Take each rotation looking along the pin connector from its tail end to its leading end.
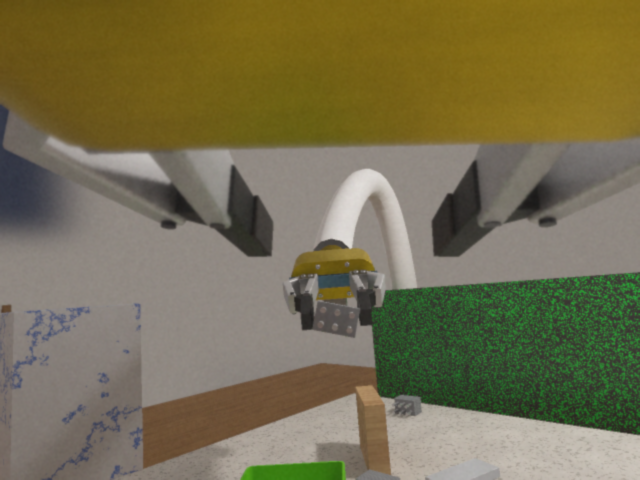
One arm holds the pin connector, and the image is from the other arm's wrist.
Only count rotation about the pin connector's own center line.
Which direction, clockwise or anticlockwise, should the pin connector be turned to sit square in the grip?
clockwise
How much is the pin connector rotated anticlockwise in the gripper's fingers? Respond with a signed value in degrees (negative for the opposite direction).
15
